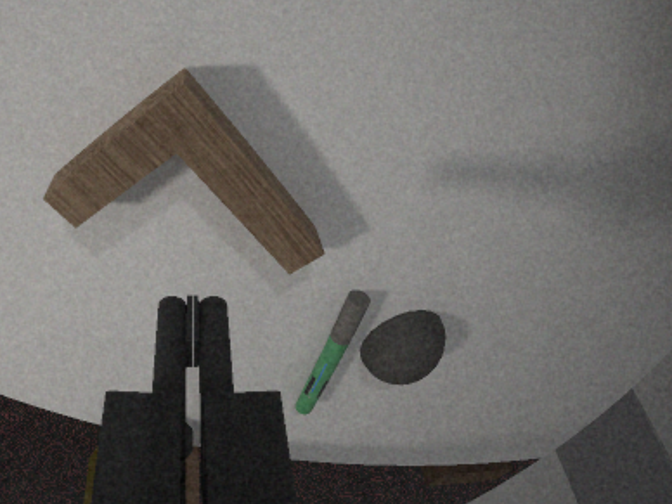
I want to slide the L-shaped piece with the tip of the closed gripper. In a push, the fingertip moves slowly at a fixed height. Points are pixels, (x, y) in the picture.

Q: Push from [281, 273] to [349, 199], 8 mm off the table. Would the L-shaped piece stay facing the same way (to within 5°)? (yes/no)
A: no
